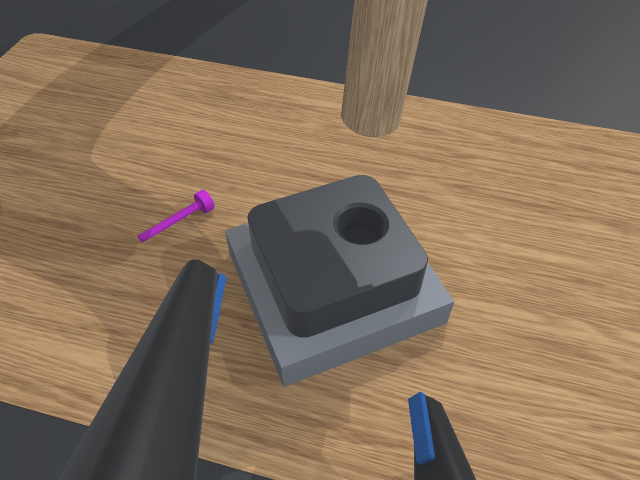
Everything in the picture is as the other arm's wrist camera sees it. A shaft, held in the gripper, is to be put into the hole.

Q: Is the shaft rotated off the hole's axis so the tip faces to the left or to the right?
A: left

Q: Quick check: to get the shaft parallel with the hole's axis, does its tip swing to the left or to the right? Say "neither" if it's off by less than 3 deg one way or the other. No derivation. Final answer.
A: right

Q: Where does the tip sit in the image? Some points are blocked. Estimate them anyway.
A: (370, 120)

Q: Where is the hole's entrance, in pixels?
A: (361, 223)

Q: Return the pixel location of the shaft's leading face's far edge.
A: (371, 104)

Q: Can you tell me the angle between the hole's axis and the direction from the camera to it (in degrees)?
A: 41 deg

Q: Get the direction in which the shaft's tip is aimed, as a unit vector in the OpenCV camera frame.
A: [-0.07, 0.62, 0.78]

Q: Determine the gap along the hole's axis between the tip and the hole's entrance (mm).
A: 70.1 mm

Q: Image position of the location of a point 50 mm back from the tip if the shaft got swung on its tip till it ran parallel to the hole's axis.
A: (379, 14)

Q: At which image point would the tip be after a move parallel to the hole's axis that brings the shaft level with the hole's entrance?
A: (361, 223)

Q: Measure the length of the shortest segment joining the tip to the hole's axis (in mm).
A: 0.1 mm
